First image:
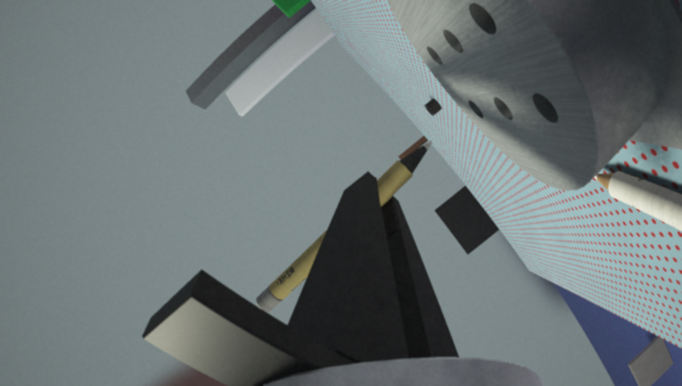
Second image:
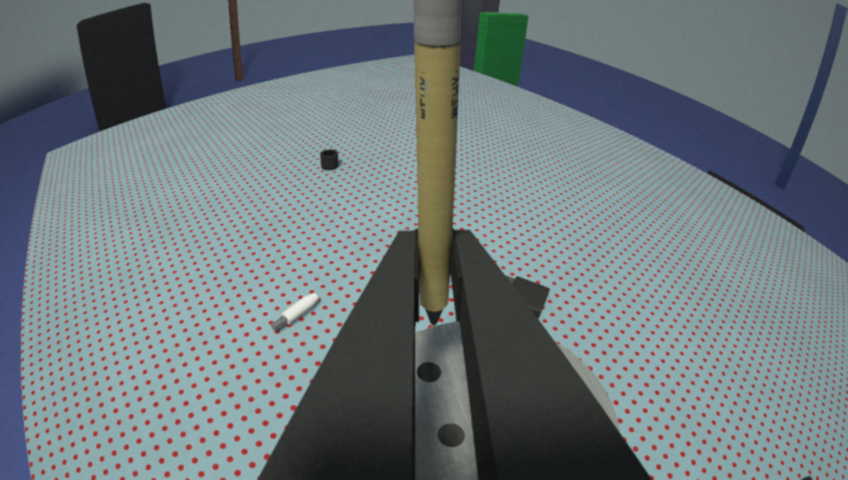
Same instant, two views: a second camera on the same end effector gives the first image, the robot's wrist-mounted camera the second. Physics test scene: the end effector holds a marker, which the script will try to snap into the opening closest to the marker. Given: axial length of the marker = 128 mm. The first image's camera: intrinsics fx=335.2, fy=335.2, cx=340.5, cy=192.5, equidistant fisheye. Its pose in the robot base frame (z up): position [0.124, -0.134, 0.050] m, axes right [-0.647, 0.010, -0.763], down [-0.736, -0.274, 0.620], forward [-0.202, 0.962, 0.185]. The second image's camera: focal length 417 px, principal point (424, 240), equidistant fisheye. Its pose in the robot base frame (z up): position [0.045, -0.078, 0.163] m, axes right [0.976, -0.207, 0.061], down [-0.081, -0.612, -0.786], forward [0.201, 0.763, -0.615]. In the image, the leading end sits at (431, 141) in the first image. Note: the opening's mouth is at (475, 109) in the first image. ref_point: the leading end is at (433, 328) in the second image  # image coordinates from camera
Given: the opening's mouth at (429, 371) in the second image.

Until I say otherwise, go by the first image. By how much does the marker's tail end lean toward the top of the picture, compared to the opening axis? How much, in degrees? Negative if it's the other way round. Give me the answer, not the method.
-6
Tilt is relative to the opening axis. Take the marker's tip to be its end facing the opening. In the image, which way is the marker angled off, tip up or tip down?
Tip up
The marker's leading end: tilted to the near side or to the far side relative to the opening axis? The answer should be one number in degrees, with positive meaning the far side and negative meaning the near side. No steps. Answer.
3
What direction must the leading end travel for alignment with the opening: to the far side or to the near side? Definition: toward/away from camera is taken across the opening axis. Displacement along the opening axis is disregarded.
Near side
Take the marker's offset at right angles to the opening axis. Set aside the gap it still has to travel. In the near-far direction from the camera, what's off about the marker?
It's too far from the camera.
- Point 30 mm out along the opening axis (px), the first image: (430, 146)
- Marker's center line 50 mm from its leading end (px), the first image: (361, 211)
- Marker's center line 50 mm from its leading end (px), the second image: (435, 240)
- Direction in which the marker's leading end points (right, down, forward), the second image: [0.01, 0.73, 0.68]
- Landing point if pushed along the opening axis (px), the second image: (429, 365)
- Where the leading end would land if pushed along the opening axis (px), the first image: (472, 107)
